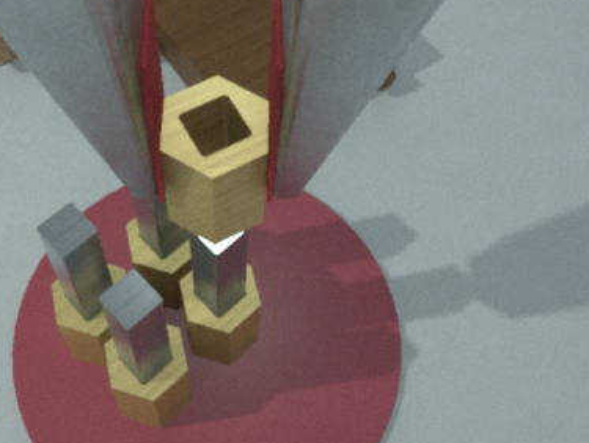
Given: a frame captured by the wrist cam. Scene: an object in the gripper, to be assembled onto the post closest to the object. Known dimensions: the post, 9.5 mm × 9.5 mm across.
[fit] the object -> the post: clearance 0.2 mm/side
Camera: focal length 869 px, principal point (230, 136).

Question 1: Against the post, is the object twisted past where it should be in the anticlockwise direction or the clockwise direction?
clockwise
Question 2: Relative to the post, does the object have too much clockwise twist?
Yes.
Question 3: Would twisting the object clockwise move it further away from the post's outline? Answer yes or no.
Yes
